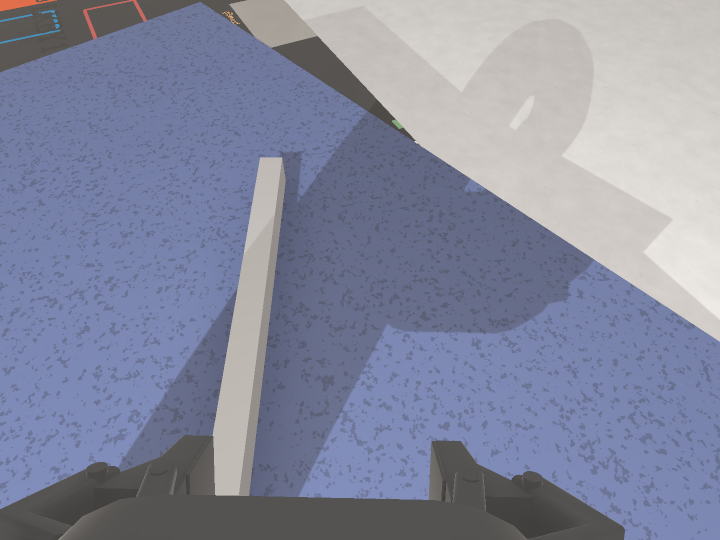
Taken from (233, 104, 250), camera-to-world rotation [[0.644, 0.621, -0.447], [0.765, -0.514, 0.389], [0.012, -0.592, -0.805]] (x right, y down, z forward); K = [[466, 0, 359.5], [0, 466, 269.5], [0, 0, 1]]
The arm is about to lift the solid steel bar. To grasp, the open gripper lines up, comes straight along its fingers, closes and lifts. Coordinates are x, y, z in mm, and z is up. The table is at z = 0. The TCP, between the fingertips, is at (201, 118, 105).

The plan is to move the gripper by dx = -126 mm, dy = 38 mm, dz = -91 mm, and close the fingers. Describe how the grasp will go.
It's held firmly, and lifts cleanly.

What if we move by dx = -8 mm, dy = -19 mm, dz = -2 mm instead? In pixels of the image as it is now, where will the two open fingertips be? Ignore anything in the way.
(142, 494) and (362, 499)

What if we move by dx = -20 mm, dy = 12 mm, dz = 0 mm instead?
(215, 395) and (411, 399)

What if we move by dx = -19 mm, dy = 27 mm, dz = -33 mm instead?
(272, 404) and (433, 407)
